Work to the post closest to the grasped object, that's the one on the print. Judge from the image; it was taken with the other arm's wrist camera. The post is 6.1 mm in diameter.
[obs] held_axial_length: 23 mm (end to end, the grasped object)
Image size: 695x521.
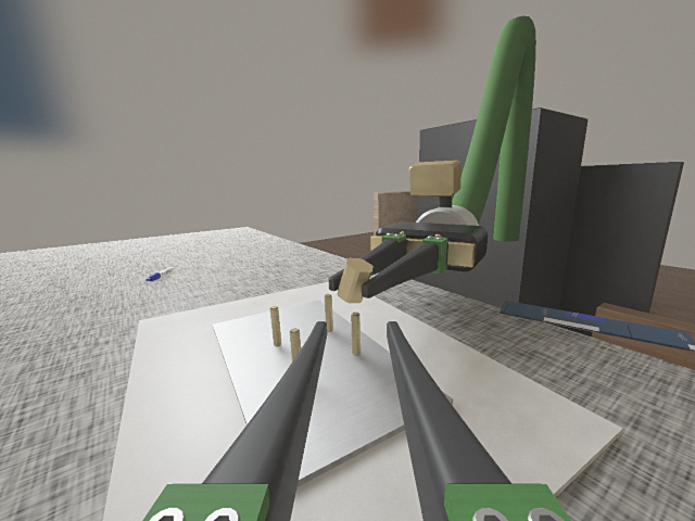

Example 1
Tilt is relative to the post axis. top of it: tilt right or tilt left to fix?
left
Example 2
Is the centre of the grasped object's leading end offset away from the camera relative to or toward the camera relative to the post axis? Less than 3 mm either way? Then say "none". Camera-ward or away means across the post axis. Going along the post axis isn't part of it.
none
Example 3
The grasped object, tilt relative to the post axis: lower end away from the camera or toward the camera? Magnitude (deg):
Away, 12.2°
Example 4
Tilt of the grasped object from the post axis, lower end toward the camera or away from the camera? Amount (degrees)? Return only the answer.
Away, 12.2°
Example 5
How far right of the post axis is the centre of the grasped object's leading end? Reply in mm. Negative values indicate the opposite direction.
-3.2
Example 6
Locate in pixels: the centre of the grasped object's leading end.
(349, 295)
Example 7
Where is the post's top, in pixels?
(355, 313)
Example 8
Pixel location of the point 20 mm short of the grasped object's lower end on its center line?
(358, 269)
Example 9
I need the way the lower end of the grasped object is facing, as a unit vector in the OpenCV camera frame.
[-0.27, 0.86, 0.43]
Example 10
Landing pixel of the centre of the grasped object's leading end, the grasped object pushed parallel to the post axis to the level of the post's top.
(350, 313)
